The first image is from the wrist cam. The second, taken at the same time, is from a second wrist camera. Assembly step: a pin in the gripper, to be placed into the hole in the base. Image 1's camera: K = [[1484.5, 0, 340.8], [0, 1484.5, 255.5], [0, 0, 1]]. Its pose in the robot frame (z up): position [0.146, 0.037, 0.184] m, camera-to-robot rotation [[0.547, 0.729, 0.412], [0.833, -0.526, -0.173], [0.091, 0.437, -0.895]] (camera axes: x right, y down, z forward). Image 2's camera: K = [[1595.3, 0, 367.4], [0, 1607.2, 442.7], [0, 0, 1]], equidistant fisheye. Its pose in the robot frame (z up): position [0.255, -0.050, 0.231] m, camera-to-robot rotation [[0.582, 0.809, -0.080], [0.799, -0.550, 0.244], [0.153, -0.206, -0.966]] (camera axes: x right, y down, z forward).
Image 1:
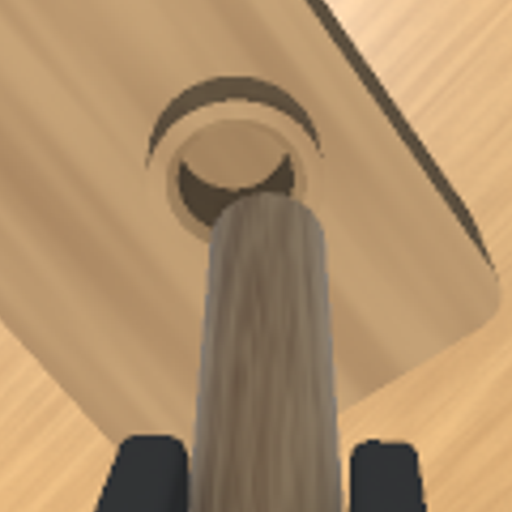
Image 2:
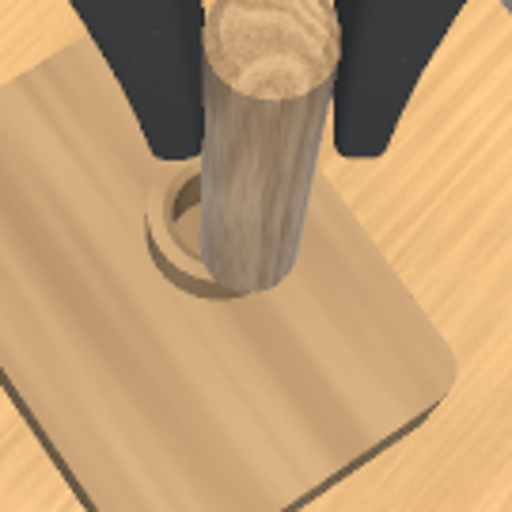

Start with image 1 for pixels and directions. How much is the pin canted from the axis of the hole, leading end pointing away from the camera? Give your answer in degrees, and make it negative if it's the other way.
-1
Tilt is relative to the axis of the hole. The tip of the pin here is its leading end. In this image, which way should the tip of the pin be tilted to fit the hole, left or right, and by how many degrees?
Left, 3 degrees
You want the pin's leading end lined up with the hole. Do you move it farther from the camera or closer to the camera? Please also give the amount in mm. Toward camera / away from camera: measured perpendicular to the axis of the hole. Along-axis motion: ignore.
Closer, 6.2 mm
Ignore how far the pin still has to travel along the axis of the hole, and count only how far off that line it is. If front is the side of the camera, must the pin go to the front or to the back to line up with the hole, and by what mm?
To the front, 6.2 mm.
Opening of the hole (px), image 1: (236, 184)
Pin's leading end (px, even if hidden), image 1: (267, 239)
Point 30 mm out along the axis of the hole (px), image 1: (245, 311)
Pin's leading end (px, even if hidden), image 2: (248, 248)
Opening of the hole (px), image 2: (221, 210)
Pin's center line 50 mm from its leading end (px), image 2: (265, 101)
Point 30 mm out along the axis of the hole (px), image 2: (239, 120)
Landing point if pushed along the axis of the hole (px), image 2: (247, 253)
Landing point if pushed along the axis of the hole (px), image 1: (267, 232)
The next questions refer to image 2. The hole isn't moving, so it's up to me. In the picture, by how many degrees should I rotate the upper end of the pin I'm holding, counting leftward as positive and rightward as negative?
-2°
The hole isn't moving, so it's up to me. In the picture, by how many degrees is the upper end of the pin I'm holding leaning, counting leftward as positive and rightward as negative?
2°
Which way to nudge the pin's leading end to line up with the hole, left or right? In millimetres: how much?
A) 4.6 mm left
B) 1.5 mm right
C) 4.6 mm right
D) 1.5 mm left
A
